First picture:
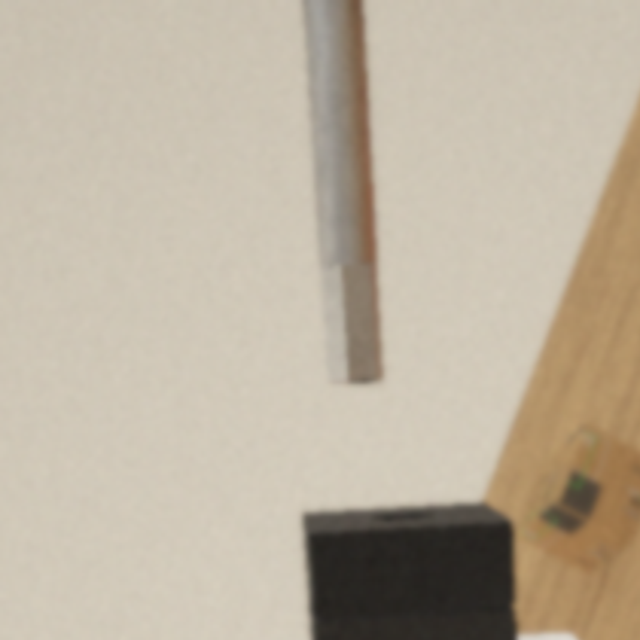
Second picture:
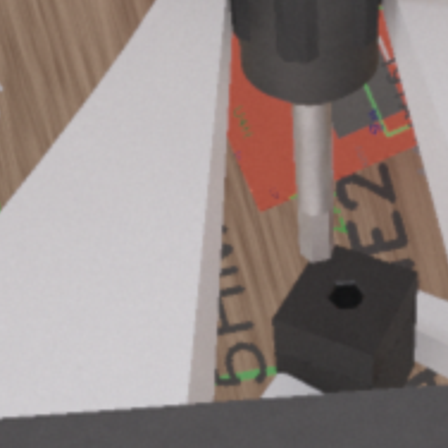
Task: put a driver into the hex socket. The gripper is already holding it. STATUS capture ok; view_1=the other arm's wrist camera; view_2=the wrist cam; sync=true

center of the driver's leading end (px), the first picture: (356, 383)
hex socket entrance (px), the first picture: (402, 516)
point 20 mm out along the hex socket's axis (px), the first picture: (389, 283)
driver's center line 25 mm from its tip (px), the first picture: (338, 81)
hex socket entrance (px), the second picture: (346, 294)
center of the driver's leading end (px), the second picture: (317, 250)
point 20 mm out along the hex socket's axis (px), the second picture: (345, 202)
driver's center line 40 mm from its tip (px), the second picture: (308, 31)
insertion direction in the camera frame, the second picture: [0.00, 0.78, 0.62]
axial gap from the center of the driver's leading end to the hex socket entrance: 11.7 mm
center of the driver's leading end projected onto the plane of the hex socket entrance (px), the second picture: (319, 303)
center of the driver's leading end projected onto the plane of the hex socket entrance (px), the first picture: (363, 514)

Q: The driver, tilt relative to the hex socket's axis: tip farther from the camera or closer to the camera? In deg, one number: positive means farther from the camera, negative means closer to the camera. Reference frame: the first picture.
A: 0.0

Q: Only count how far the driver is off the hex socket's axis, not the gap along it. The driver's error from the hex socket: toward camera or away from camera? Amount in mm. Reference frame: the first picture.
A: Away from camera, 2.8 mm.

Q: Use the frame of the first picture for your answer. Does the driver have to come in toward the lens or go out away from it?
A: in

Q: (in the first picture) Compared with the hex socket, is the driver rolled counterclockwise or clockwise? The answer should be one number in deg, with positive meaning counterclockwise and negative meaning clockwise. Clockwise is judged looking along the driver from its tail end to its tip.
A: 10.7

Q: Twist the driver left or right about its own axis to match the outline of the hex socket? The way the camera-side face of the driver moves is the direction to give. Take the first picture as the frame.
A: left

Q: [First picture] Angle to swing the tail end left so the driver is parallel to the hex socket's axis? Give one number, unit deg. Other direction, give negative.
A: 0.0

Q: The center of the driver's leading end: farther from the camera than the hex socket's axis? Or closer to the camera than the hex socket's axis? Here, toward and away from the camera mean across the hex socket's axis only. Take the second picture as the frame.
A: closer

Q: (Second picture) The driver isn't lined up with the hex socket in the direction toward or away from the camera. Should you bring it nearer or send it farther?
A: Farther
